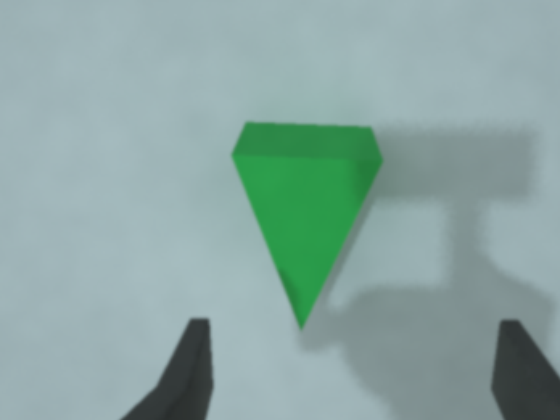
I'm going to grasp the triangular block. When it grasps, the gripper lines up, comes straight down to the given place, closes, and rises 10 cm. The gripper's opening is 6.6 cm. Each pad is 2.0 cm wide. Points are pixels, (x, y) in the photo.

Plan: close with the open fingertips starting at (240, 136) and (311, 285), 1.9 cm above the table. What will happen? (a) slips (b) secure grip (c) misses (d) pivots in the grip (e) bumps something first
e
